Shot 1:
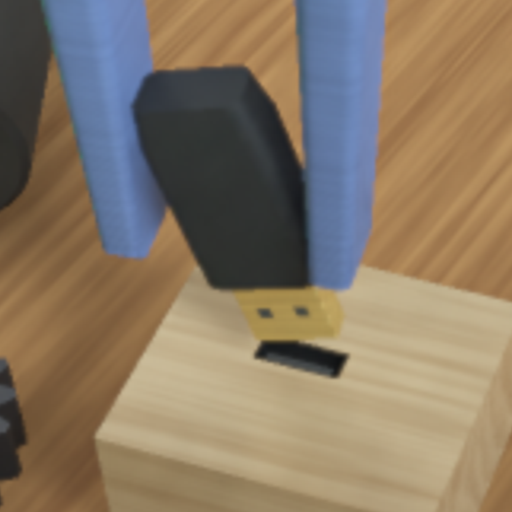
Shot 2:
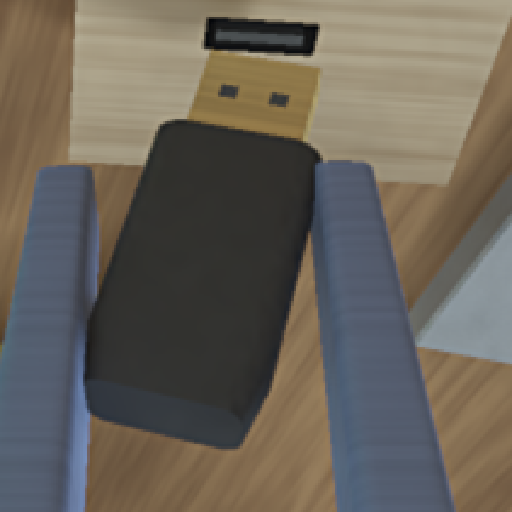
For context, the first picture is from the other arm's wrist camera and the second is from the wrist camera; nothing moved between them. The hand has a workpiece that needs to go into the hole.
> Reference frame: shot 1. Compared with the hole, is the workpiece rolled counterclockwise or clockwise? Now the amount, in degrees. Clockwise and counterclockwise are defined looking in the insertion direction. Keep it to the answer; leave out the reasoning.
counterclockwise, 7°
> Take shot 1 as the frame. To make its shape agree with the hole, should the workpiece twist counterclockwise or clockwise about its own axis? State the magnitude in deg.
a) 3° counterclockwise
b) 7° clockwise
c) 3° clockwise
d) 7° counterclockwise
b
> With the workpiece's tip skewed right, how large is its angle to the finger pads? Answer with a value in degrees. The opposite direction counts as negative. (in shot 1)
+15
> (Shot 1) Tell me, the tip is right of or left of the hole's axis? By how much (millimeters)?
right, 0.2 mm
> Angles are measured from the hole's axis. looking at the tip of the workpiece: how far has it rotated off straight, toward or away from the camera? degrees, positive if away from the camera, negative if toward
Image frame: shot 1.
-2°
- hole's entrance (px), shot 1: [301, 356]
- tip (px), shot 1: [300, 328]
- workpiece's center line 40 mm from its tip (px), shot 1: [196, 103]
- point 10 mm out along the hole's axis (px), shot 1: [297, 305]
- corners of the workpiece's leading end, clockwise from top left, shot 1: [264, 317], [346, 315], [338, 340], [256, 341]
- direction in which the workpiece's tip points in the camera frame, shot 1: [0.22, 0.60, 0.77]
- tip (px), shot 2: [265, 71]
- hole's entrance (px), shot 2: [260, 36]
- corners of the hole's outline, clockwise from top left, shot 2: [206, 16], [321, 23], [313, 57], [201, 49]
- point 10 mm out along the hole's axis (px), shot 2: [264, 101]
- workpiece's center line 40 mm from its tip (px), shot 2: [167, 392]
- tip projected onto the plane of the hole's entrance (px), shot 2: [262, 36]
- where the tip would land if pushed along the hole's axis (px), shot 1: [303, 356]
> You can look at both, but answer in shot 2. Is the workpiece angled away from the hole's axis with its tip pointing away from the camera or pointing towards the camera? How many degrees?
towards, 2°
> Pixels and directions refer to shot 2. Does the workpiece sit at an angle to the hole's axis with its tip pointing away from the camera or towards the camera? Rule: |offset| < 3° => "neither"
neither
